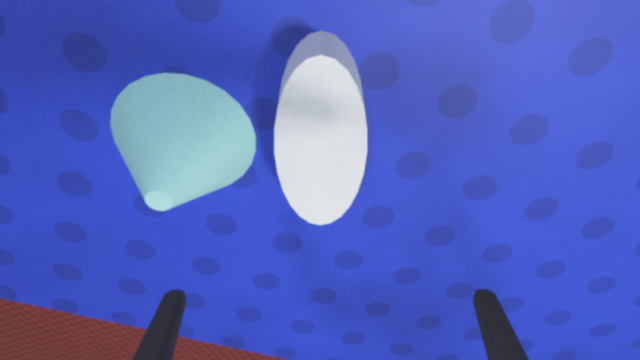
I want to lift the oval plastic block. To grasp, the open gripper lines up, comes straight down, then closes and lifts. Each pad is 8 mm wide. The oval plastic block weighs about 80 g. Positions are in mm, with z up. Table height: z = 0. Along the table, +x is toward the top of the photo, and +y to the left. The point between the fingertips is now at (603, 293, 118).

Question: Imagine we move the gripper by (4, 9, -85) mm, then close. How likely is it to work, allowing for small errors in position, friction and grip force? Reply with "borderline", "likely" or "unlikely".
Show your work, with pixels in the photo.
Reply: Open fingertips: (208, 132) and (408, 131)
Their height above the table: 33 mm
Way in: clear.
Between the pads: nothing. They close 7 mm short of it.
Answer: unlikely

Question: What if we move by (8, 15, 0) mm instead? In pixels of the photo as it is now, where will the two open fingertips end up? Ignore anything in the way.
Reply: (129, 278) and (428, 277)

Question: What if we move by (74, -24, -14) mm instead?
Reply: (242, 55) and (631, 51)
